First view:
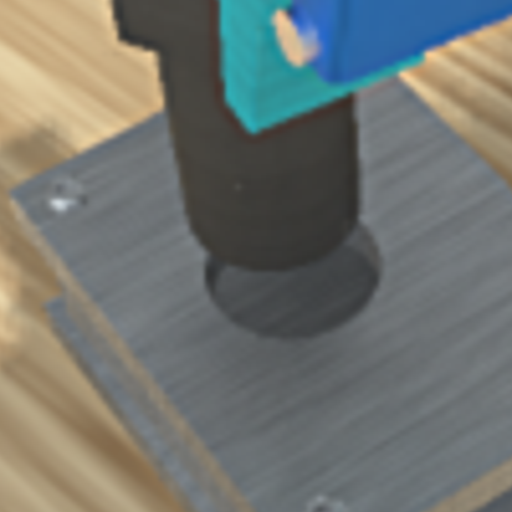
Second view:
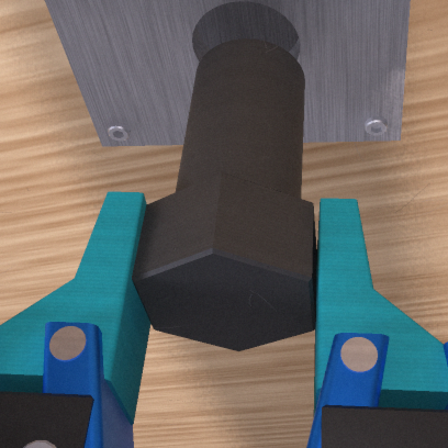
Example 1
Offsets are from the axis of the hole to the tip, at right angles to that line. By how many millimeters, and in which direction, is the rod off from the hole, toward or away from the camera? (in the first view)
1.2 mm away from the camera

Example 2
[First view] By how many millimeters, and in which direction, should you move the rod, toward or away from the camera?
1.2 mm toward the camera

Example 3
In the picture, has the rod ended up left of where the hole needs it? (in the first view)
Yes

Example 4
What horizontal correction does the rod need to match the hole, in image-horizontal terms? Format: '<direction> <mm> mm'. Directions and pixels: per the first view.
right 1.3 mm
